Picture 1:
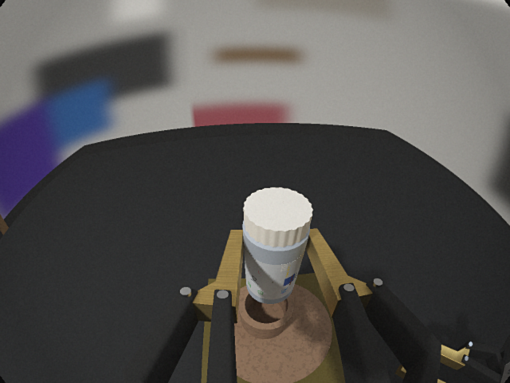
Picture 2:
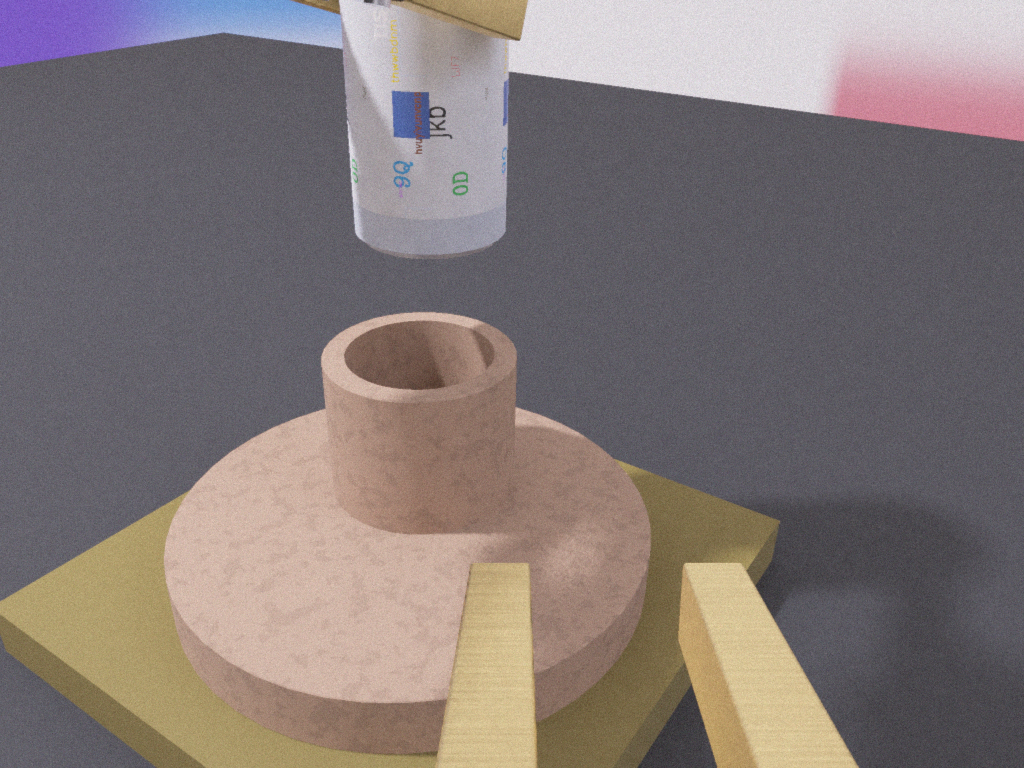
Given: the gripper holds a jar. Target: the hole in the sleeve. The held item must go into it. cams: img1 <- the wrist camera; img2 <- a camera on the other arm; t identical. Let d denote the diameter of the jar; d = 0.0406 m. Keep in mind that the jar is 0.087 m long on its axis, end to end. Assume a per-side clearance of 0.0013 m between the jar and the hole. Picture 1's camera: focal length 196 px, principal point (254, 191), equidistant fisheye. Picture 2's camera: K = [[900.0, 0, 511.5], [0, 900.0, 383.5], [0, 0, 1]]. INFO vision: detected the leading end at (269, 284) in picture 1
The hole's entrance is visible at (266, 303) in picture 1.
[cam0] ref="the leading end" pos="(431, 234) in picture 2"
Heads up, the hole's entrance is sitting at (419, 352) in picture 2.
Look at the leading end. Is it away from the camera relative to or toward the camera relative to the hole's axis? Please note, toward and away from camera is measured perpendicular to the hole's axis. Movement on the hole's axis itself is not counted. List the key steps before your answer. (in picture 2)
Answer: Picture 2: leading end at (431, 234), hole at (419, 352)
Picture 1: leading end at (269, 284), hole at (266, 303)
Let g be the gap along the axis, d the offset away from picture 2's camera, and s the offset to the right in picture 2
s ≈ 4.0 mm
In picture 2 it looks 32.1 mm out along the axis: 0.89 g + 0.46 d = 32.1
In picture 1 it looks 0.9 mm across the axis (right is positive): -0.78 d + 0.63 s = 0.9
Solving: g = 35.0 mm, d = 2.1 mm
=> away
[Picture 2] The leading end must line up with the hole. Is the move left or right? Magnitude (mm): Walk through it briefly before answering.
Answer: Leading end at (431, 234), hole at (419, 352)
Gap along the axis ≈ 35.1 mm
Pushed straight in, it lands at (433, 348)
Its miss has a component of 13.9 px right
Scale that way ≈ 3.46 px/mm
Offset = 13.9 / 3.46 = 4.0 mm
=> left, 4.0 mm
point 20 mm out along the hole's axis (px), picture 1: (267, 295)
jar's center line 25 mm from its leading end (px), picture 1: (271, 268)
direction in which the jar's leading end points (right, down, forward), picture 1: [0.00, 0.83, 0.56]
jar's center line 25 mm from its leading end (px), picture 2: (428, 142)
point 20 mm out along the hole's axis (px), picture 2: (417, 288)
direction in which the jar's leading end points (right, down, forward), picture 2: [-0.02, 0.87, 0.49]
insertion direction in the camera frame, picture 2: [-0.02, 0.87, 0.49]
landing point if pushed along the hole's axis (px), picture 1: (267, 300)
